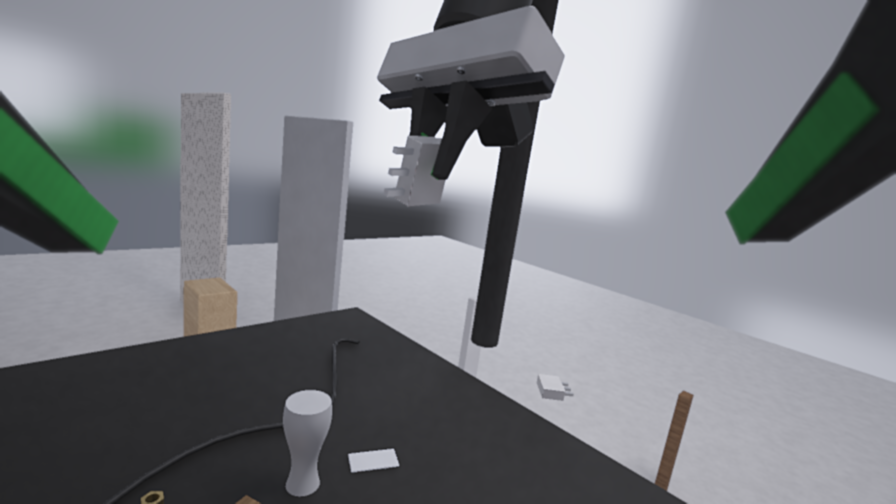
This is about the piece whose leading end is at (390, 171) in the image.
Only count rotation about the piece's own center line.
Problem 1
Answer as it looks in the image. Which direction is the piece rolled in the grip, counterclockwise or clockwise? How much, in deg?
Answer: 19.3° clockwise
